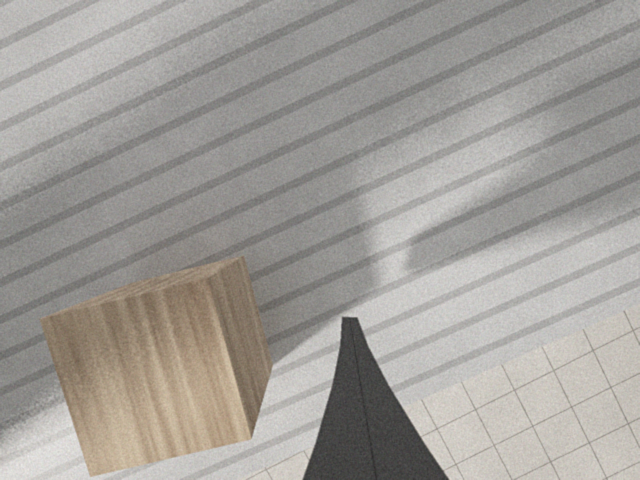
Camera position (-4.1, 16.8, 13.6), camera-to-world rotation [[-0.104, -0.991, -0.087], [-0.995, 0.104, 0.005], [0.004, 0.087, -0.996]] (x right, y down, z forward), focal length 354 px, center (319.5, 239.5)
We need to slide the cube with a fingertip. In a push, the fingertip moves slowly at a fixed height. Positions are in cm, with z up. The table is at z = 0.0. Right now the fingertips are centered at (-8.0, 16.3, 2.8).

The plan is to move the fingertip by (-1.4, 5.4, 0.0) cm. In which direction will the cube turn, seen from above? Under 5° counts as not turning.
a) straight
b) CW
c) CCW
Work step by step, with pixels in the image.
The push goes from (348, 330) to (181, 389).
In the image, it goes mostly left.
The center of mass is at (180, 347). Projected to the push's height, it's at (173, 353).
The push's line passes below the center of mass.
Pushing left, below the center of mass, turns it clockwise.
Answer: b
